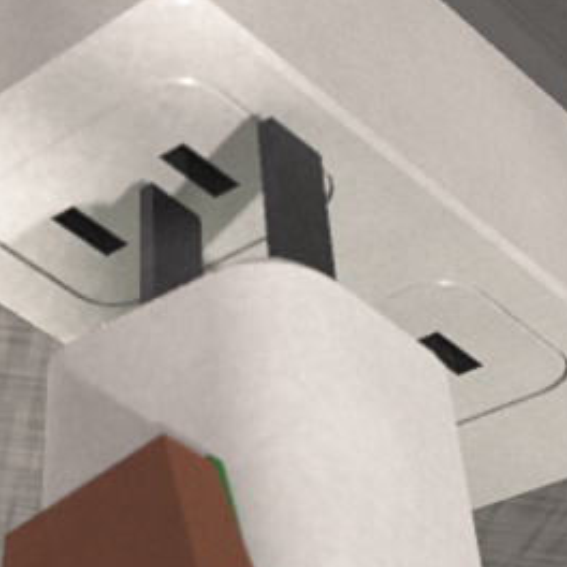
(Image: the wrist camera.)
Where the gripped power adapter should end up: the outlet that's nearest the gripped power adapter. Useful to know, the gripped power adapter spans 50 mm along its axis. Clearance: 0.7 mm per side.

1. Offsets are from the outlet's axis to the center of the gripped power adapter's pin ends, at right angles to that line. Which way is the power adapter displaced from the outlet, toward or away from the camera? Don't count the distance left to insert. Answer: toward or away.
toward
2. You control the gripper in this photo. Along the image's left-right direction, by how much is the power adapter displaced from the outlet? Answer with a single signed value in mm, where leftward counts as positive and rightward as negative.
-7.4 mm
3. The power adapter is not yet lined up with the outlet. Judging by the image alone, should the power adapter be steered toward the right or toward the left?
Toward the left
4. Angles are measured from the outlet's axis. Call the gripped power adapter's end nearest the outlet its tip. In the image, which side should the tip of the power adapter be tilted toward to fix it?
Left
